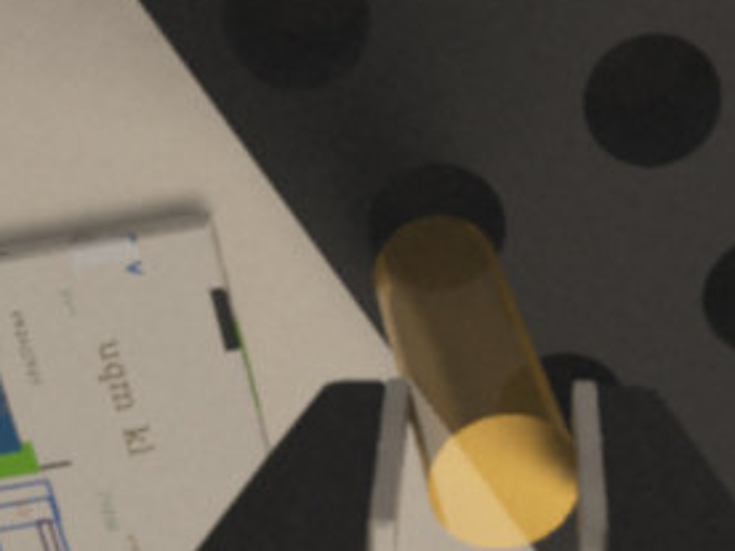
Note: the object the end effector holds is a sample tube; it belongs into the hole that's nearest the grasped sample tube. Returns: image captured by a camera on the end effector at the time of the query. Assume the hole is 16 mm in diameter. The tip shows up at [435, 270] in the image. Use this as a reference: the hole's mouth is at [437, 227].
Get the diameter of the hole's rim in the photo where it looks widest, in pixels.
138
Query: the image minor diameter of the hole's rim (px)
127
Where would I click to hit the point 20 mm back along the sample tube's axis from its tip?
[460, 346]
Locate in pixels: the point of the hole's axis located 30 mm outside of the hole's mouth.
[449, 340]
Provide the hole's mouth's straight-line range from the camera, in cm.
22.3 cm
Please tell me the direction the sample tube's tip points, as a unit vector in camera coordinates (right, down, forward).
[-0.20, -0.46, 0.86]
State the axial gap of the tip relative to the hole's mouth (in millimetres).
4.8
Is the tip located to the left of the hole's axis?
Yes
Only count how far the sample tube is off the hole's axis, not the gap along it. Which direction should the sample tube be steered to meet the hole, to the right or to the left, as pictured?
It should be steered to the right.
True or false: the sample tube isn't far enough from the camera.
False
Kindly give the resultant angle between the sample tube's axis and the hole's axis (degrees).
5
